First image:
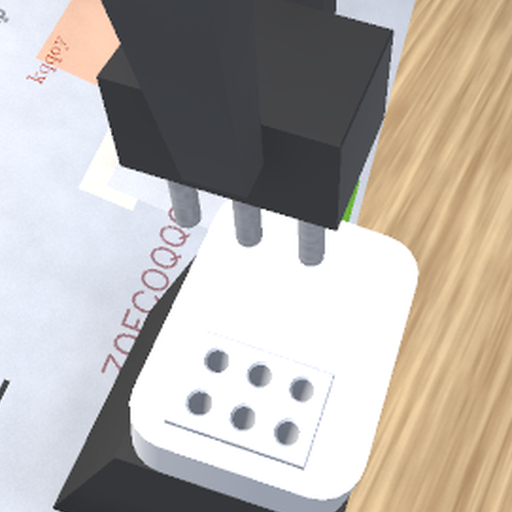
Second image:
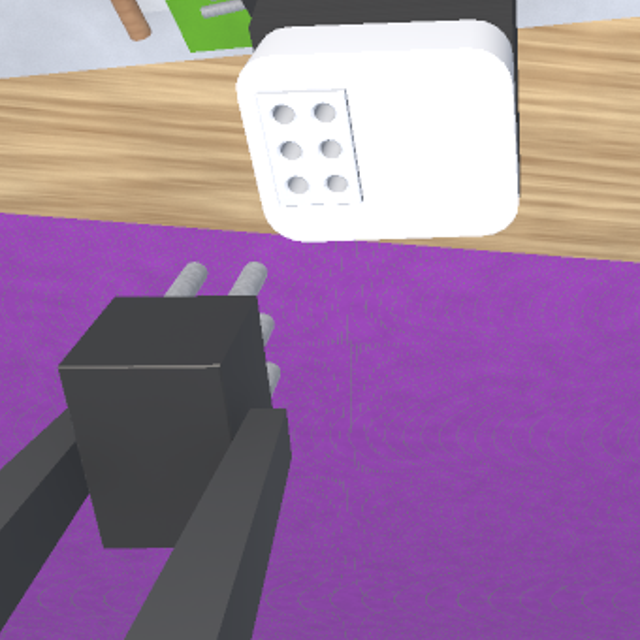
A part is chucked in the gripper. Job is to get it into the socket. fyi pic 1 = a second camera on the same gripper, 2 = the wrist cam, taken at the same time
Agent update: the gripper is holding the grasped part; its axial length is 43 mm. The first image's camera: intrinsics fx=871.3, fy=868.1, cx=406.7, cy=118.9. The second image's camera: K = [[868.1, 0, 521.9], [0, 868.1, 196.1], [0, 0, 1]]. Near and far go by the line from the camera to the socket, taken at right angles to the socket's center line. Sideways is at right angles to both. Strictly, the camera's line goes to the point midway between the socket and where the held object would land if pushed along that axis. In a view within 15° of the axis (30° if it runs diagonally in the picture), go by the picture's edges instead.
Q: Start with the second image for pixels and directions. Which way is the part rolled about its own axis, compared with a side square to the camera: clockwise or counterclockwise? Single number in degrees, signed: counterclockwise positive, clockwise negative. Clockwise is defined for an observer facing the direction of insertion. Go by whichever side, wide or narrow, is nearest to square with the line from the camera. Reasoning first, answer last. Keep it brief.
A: Across its leading end, its midline runs from x=196, y=323 to x=270, y=322
Square to the camera, that would run from x=199, y=307 to x=267, y=339
So it's rolled about 31° counterclockwise
Final answer: +31

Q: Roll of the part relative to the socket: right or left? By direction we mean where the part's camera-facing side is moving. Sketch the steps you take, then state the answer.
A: Across its leading end, its midline runs from x=196, y=323 to x=270, y=322
Matched to the socket, that would run from x=196, y=324 to x=270, y=321
So it's rolled about 2° right
Final answer: Right

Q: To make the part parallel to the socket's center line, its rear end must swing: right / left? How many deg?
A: Right, 3°

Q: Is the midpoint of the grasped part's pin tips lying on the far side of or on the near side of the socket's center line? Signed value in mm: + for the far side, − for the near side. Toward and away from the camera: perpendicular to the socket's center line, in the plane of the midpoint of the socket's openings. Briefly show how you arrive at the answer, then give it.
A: The second image: leading end at x=233, y=323, socket at x=310, y=151
The first image: leading end at x=262, y=210, socket at x=252, y=395
Let g be the gap along the axis, d the offset away from the second image's camera, and s the offset to the right in the second image
s ≈ -0.9 mm
In the second image it looks 38.9 mm out along the axis: 0.52 g + 0.86 d = 38.9
In the first image it looks 32.4 mm out along the axis: 0.33 g - 0.55 d + 0.77 s = 32.4
Solving: g = 87.5 mm, d = -7.7 mm
Final answer: -7.7

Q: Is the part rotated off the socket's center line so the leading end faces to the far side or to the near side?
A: Far side
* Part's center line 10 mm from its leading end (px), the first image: x=260, y=179
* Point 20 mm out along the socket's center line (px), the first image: x=259, y=368
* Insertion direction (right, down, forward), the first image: [-0.22, 0.59, 0.78]
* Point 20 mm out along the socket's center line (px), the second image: x=296, y=186
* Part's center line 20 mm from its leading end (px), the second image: x=203, y=380
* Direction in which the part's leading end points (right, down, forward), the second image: [-0.02, -0.40, 0.92]
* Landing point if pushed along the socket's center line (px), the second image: x=316, y=130
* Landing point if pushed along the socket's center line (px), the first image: x=231, y=376
